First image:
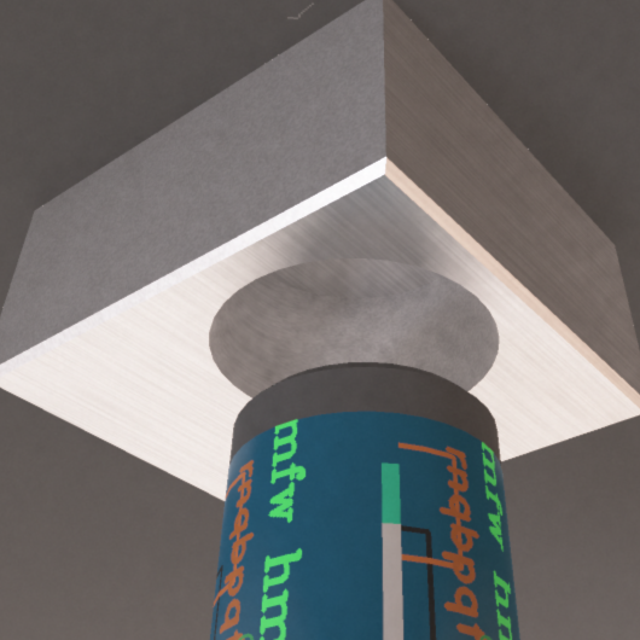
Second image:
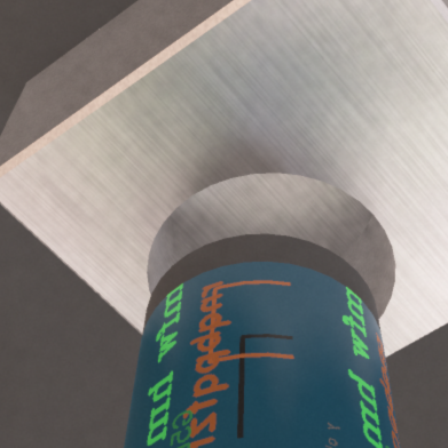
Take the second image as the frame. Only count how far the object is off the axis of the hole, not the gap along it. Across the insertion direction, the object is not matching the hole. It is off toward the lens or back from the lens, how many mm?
Toward the lens, 1.6 mm.
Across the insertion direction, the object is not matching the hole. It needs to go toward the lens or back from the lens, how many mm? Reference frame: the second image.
Back from the lens, 1.6 mm.
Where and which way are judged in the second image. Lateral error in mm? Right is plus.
-1.6 mm
